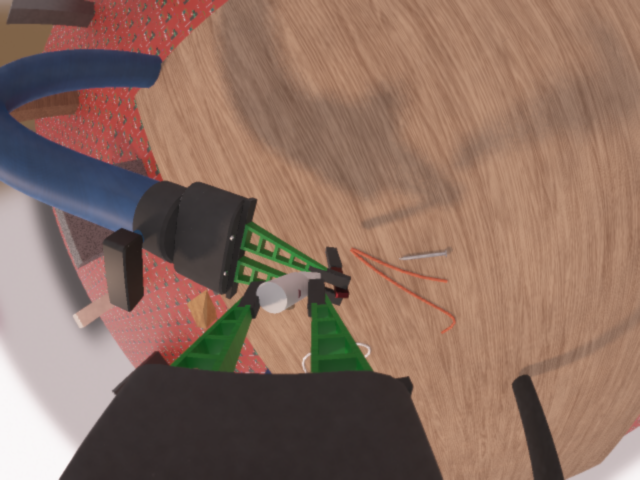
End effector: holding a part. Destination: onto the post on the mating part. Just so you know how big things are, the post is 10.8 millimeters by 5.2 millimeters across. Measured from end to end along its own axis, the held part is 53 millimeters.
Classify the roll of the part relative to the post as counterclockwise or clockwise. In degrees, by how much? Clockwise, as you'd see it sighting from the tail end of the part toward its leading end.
Counterclockwise, 10°
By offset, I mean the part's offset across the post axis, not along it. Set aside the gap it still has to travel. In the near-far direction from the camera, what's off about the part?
It's too near the camera.
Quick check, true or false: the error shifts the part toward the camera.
True
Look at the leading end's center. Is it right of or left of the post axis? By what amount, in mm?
Left, 22.6 mm
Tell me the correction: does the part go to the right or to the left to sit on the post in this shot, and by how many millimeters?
To the right, 22.6 millimeters
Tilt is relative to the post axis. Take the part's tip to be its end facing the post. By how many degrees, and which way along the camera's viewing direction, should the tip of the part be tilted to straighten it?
17° toward the camera
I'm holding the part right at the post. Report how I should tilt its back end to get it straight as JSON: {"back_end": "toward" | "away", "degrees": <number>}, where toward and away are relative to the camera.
{"back_end": "away", "degrees": 17}
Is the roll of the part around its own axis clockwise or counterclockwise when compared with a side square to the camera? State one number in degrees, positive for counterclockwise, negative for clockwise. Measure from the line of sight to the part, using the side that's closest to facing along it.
-28
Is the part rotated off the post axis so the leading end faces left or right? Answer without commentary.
Right
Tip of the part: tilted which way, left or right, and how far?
23° to the right
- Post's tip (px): [342, 296]
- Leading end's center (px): [310, 279]
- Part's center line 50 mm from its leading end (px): [274, 296]
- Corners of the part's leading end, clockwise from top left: [300, 271], [320, 272], [320, 287], [300, 284]
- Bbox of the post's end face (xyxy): [337, 294, 348, 298]
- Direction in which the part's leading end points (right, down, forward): [0.38, -0.05, 0.92]
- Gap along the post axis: 8.4 mm
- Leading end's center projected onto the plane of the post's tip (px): [310, 274]
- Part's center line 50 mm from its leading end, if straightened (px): [311, 317]
